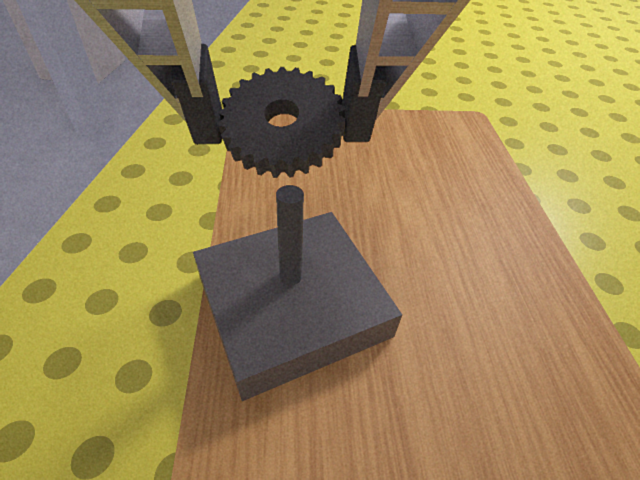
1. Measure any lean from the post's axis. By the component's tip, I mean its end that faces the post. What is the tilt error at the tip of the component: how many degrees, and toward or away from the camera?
16.7° away from the camera

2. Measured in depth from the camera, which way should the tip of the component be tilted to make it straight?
Toward the camera

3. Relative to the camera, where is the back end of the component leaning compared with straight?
Toward the camera

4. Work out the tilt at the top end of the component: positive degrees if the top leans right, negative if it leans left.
-4.7°

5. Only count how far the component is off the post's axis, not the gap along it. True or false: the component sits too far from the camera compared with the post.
True

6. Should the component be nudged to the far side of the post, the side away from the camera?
No

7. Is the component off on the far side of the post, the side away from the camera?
Yes

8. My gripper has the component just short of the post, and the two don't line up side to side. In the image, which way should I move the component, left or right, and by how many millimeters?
Right, 1.9 mm
